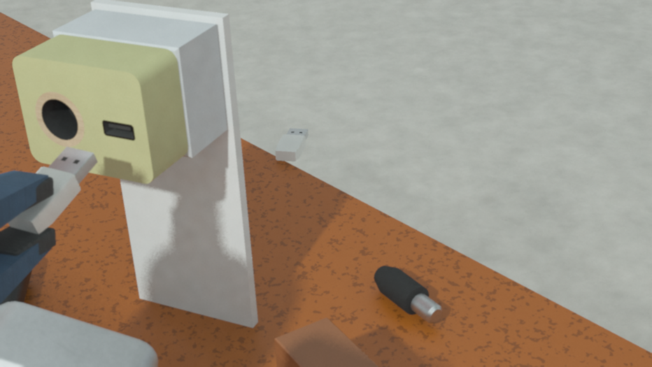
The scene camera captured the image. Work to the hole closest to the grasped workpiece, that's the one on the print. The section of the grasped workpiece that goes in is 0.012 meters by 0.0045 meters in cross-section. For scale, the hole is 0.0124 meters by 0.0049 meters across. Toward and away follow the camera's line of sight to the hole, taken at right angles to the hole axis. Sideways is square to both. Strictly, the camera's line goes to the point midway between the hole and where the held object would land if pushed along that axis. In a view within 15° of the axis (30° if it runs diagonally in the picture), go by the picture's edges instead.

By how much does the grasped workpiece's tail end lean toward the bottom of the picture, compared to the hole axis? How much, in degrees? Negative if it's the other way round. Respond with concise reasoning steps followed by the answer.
Tip at (82, 153)
30 mm back along its center line: (28, 215)
If it were straight, that would be at (24, 194)
The difference has a component of 20.1 px toward the bottom of the picture
At about 3.15 px/mm, that's 20.1 / 3.15 = 6.4 mm
Its tail end leans asin(6.4 / 30) = 12° that way, so its tip points toward the top of the picture
Answer: 12

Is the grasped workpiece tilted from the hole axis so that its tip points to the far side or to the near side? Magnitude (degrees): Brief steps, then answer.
If it were straight, the grasped workpiece would be seen about 48° from end-on
It's seen about 61° from end-on
Its tail end leans 61 - 48 = 13° to the far side, so its tip points to the near side
Answer: Near side, 13 degrees

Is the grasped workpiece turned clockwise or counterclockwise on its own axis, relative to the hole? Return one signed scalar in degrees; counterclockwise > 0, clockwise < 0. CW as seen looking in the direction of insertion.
0

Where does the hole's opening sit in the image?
(118, 130)

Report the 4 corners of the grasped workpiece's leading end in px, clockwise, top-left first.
(66, 146), (93, 152), (98, 161), (71, 155)

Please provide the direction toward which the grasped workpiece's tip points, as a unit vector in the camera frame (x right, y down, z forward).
[0.43, -0.68, 0.59]

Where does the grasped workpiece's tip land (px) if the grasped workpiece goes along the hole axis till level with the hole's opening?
(117, 130)

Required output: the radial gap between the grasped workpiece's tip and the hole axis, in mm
0.7 mm
